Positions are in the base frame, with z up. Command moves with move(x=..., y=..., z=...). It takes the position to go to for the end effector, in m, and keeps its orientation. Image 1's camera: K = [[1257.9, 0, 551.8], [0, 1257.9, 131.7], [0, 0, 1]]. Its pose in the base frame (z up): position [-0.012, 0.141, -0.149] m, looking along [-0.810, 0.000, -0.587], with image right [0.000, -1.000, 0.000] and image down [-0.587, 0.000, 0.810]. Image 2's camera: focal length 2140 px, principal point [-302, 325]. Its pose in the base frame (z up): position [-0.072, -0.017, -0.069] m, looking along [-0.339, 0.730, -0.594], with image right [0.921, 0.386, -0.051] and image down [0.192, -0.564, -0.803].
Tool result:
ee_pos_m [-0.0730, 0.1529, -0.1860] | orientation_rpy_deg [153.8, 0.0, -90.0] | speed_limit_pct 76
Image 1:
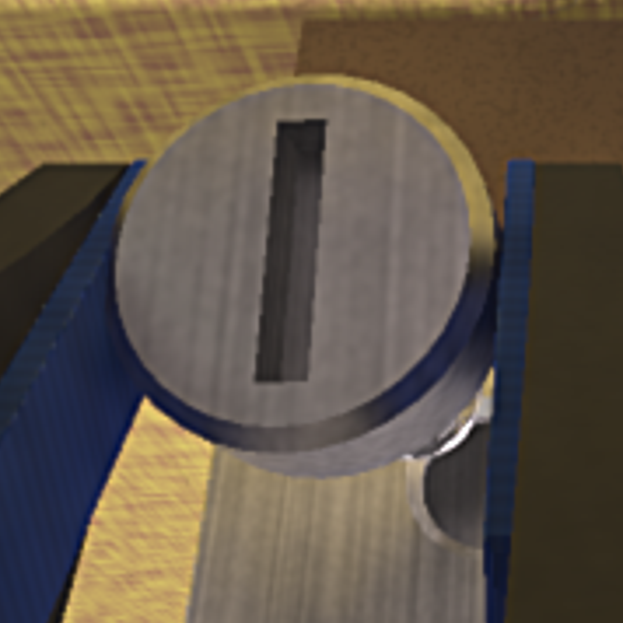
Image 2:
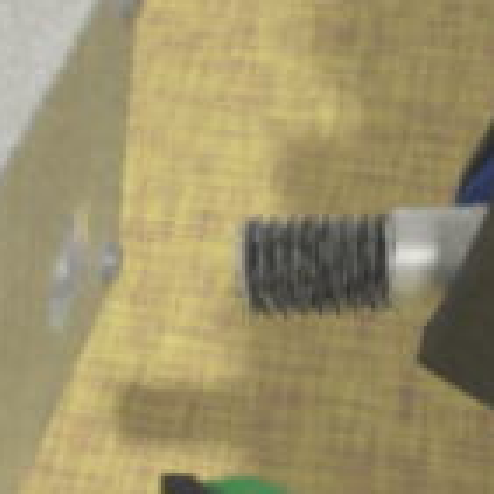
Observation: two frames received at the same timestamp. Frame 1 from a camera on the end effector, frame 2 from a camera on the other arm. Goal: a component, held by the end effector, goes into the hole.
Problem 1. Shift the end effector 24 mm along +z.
move(x=-0.0730, y=0.1529, z=-0.1620)
